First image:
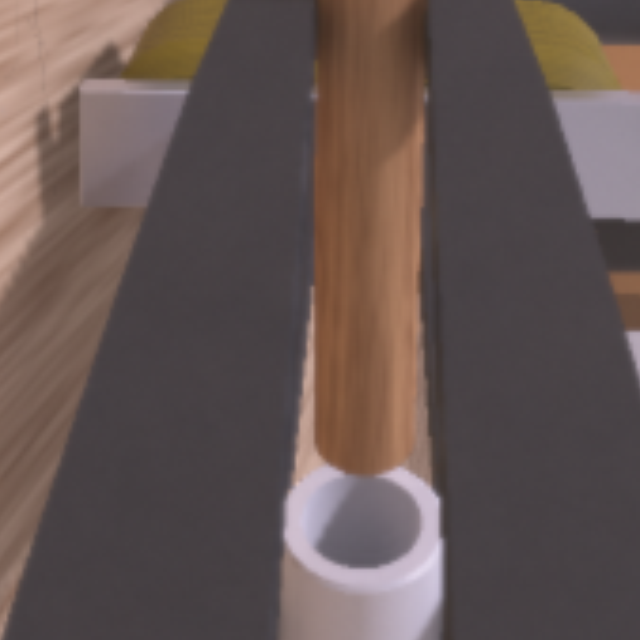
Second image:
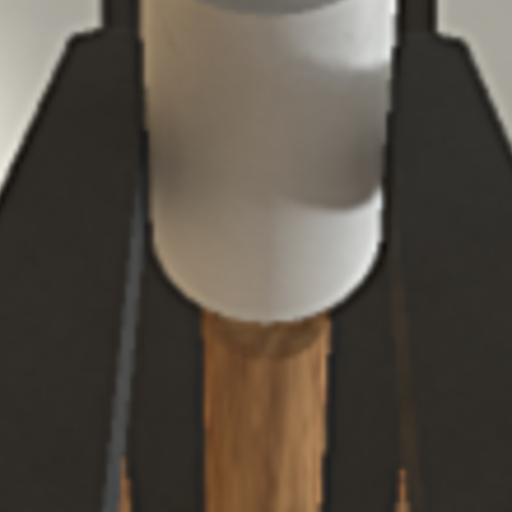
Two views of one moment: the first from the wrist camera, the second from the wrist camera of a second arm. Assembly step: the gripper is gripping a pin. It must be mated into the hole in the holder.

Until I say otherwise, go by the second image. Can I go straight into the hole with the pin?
Yes. It's lined up and straight, so guide it straight in.
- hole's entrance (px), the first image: (361, 519)
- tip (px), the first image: (363, 443)
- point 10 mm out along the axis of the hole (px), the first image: (363, 429)
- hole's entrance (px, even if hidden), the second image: (265, 227)
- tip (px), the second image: (265, 300)
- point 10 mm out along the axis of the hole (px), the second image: (264, 313)
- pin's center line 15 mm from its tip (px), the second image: (264, 417)
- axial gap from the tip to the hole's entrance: 8.4 mm
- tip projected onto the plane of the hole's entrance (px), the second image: (266, 227)
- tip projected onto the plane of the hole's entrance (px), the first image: (362, 519)
